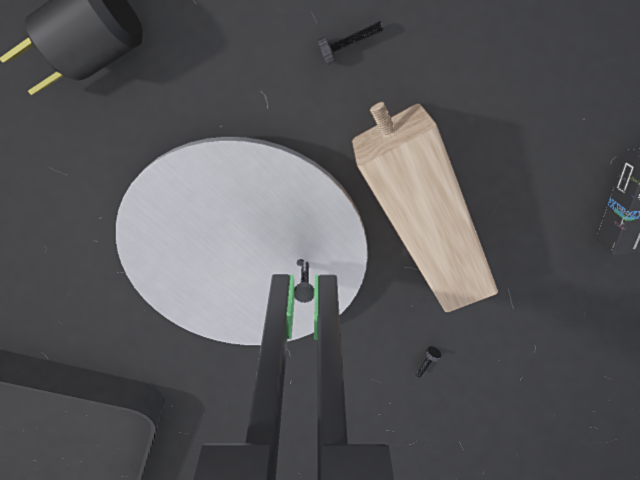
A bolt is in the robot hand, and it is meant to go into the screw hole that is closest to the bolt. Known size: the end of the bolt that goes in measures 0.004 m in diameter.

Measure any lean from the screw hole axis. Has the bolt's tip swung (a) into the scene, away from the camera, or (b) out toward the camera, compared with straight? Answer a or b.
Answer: a
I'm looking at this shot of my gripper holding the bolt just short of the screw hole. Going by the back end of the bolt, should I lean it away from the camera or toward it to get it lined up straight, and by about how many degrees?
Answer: Away from the camera, 2°
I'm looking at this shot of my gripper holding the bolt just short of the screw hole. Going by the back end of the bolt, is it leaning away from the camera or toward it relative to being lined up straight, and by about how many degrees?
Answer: Toward the camera, 2°
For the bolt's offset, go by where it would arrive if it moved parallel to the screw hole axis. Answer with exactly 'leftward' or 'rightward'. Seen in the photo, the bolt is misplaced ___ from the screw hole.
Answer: rightward
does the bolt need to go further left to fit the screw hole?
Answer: yes
